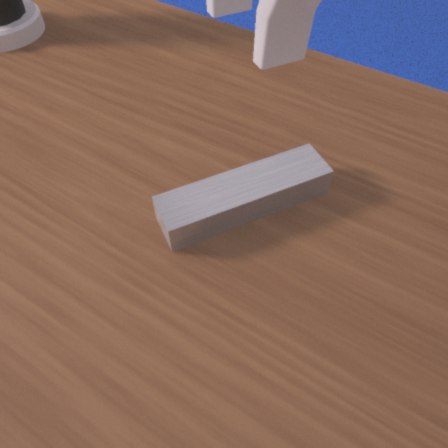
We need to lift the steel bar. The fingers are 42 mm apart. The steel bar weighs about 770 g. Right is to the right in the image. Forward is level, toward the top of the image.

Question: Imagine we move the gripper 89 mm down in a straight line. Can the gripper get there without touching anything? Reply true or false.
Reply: true
